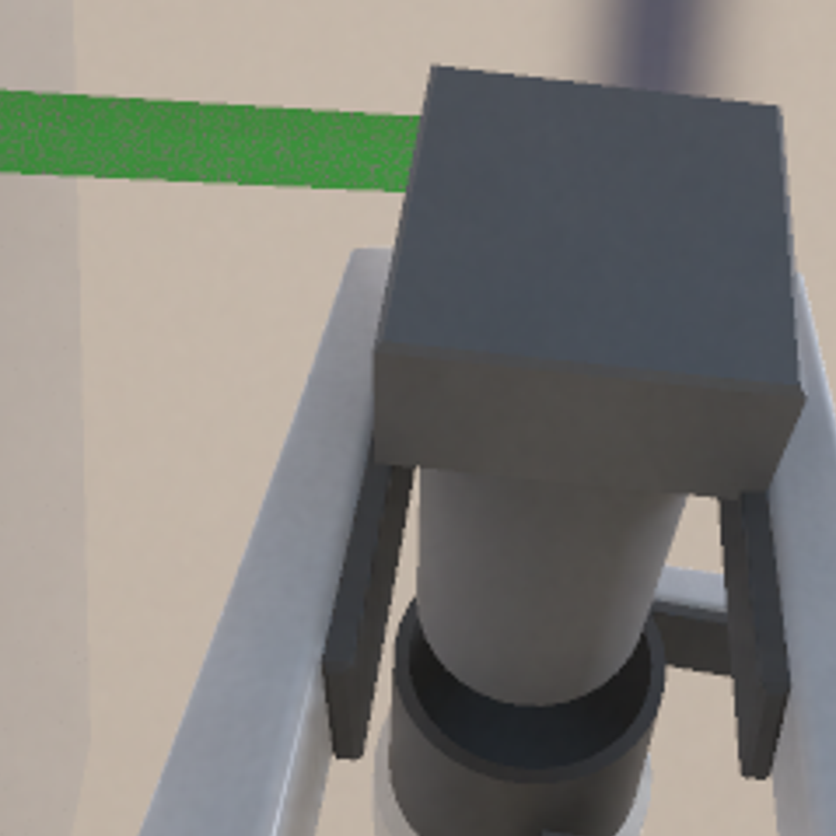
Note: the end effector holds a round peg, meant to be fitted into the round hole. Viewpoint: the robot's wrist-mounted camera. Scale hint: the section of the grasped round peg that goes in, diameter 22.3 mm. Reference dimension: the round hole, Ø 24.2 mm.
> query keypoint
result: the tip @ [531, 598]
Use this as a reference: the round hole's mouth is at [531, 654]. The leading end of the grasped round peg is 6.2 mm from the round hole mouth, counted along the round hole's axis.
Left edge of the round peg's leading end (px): [435, 583]
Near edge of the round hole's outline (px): [514, 767]
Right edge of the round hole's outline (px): [651, 672]
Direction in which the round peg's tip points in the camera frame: [-0.11, 0.67, 0.74]
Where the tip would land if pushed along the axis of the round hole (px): [525, 637]
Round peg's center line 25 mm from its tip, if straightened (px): [558, 414]
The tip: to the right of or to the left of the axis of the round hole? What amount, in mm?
0.8 mm left
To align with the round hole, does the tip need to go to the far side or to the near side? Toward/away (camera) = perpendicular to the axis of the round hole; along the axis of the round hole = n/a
Near side
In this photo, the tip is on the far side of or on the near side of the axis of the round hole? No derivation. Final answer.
Far side
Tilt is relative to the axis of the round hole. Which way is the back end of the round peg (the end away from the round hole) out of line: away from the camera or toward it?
Toward it
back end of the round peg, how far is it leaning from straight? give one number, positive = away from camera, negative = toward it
-12°
